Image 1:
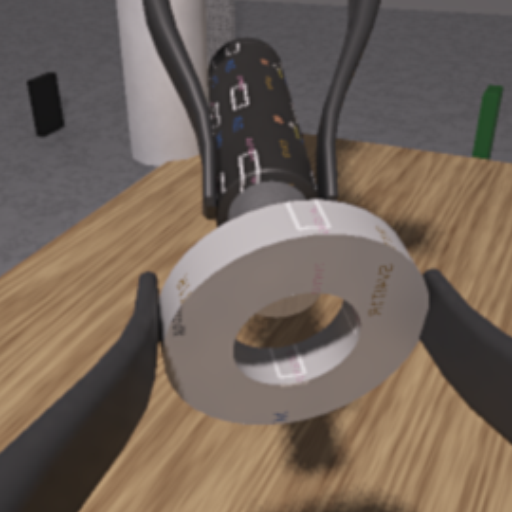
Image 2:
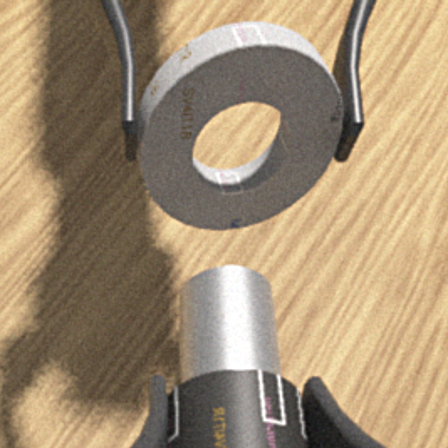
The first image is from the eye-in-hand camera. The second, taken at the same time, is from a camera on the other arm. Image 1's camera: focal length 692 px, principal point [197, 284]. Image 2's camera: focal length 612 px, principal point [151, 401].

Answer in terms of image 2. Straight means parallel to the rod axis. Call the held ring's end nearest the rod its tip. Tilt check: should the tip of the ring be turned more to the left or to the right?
left
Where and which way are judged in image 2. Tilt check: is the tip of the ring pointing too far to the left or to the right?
right
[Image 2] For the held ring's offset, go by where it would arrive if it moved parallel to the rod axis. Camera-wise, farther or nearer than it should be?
Nearer
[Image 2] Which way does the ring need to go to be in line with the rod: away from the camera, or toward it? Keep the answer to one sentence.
It needs to go away from the camera.
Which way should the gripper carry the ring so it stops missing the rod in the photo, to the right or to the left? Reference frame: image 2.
It should carry it to the left.
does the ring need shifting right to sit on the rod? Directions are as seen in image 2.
no
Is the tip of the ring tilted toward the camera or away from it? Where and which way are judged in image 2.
toward
